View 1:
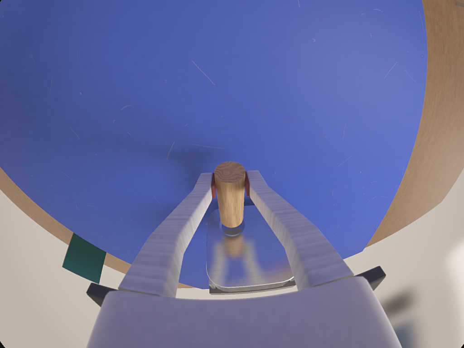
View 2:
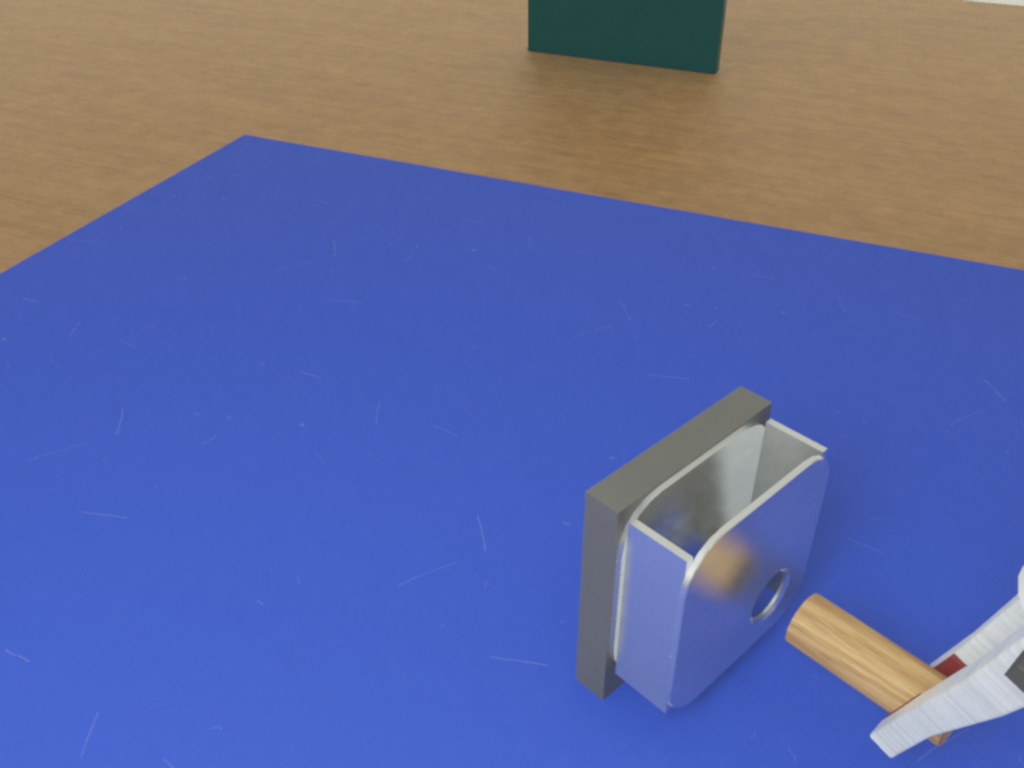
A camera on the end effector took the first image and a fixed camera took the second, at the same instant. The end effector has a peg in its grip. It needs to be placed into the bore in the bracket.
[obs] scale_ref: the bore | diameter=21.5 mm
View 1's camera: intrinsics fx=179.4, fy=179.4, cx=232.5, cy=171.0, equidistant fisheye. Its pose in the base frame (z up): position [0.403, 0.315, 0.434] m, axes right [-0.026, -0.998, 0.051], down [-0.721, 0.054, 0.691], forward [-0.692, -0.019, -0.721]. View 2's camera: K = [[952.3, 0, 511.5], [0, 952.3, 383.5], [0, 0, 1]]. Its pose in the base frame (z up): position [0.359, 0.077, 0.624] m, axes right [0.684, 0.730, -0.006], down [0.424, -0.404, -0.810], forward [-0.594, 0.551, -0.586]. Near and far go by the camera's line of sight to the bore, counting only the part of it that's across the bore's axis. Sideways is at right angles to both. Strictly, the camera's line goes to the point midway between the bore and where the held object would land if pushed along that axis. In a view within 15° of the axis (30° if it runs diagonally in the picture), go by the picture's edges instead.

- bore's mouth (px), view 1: (232, 224)
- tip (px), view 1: (231, 217)
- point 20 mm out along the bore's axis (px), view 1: (231, 214)
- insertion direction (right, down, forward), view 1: [0.03, 0.72, 0.69]
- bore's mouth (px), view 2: (770, 596)
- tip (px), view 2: (802, 617)
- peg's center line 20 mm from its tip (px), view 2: (850, 649)
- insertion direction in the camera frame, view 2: [-0.68, -0.42, 0.59]
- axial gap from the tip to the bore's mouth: 14.0 mm
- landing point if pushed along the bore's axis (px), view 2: (770, 596)
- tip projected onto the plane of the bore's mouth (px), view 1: (232, 224)

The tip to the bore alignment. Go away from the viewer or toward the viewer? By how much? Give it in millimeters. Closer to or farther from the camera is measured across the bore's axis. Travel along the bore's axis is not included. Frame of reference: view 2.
0.1 mm toward
